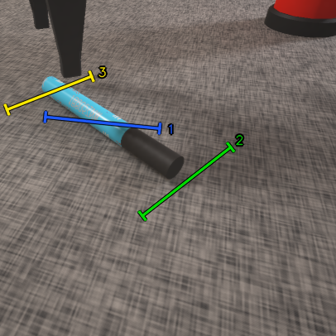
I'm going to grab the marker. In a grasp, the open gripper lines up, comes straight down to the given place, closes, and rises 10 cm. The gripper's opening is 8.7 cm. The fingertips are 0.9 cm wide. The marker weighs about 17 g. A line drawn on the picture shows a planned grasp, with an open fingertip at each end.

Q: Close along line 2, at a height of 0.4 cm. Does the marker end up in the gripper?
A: No.
